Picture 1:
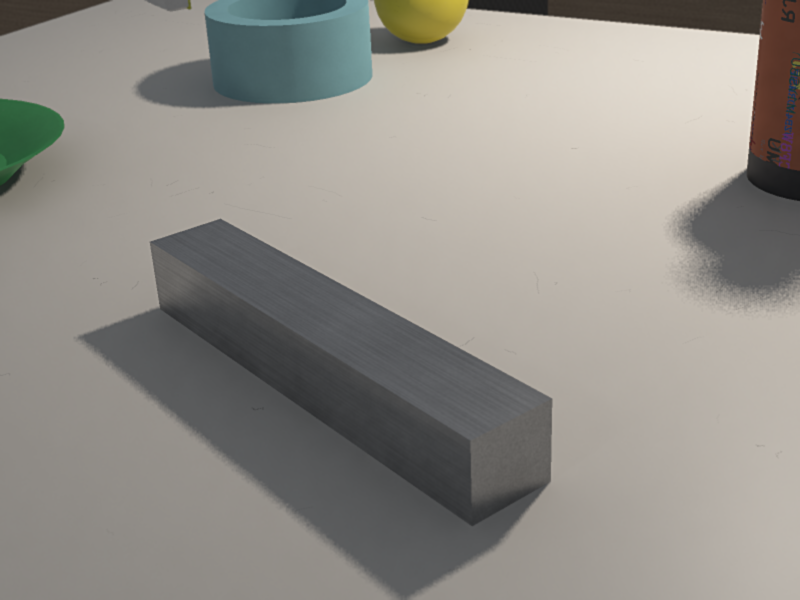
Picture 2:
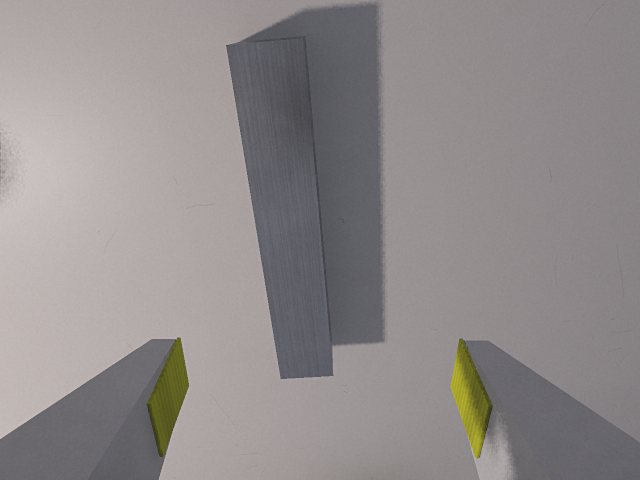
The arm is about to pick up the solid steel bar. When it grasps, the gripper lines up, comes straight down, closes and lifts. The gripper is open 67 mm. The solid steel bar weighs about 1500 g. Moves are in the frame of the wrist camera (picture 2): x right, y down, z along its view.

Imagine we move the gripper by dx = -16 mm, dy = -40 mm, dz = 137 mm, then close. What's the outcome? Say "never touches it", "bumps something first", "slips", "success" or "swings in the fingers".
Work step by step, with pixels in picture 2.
Open fingertips: [232, 223] and [350, 223]
Their height above the table: 9 mm
Way in: clear.
The fingers overlap it by 22 mm from their tips.
Width at the pads: 33 mm
Once gripped, the pads press on it about 5° from head-on.
Weight: about 1500 g
Center of mass: [291, 229], 1 mm horizontally from the middle of where it's gripped
The pads can hold that.
Answer: success
